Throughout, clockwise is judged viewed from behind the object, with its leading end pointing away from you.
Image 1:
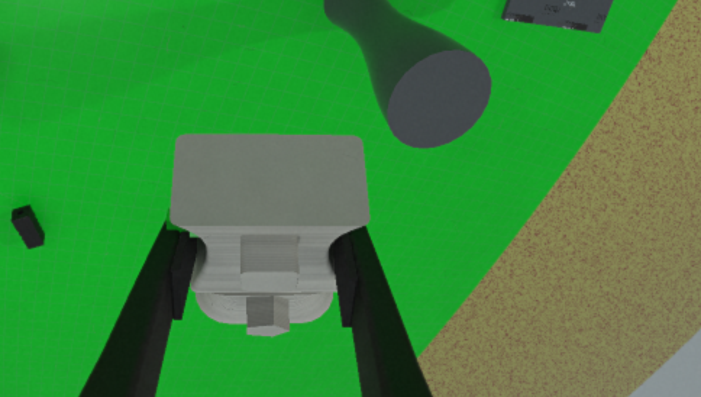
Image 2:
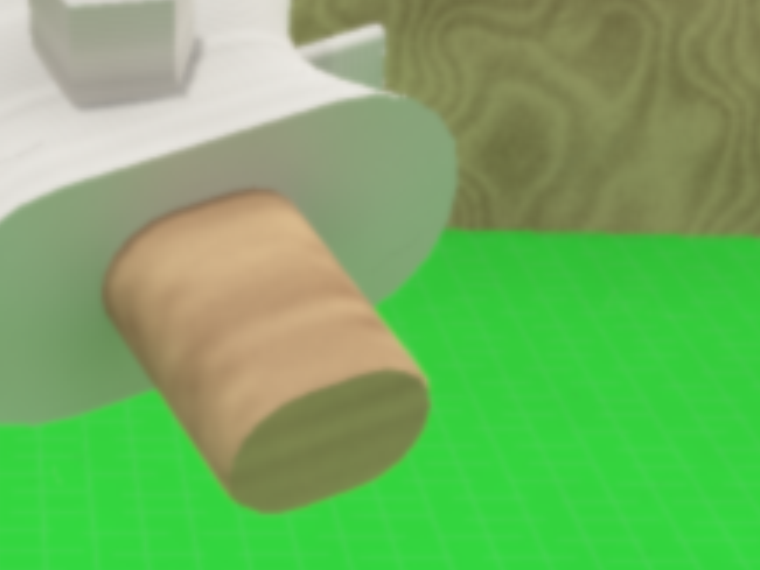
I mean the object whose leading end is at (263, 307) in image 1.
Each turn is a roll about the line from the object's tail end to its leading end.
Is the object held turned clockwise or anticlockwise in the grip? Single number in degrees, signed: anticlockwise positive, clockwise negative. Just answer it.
3
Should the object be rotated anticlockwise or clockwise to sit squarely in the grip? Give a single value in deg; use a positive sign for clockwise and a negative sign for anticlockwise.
3
